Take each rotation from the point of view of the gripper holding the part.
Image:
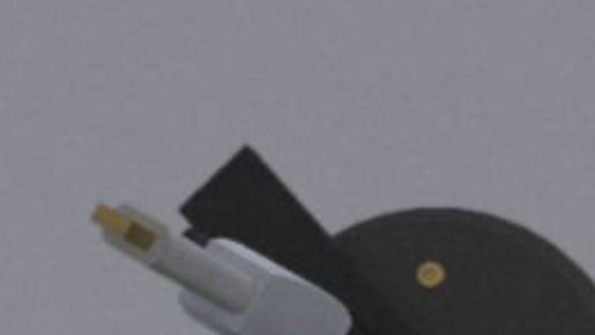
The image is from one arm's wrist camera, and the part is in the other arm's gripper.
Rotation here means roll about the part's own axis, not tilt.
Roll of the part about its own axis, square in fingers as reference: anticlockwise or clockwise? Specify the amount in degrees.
clockwise, 18°
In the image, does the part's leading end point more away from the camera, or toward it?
toward
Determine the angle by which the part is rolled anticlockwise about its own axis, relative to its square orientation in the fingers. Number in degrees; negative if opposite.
-18
